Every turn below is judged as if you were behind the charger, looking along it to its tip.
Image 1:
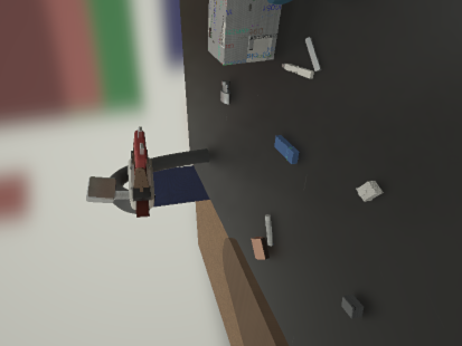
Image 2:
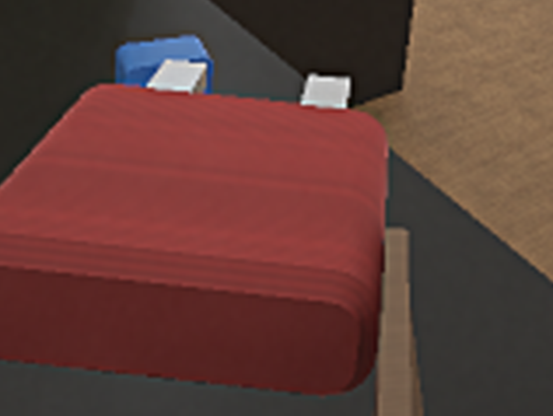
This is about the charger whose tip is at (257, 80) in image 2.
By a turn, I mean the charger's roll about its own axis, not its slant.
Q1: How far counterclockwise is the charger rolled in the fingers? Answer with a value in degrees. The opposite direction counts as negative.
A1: -2
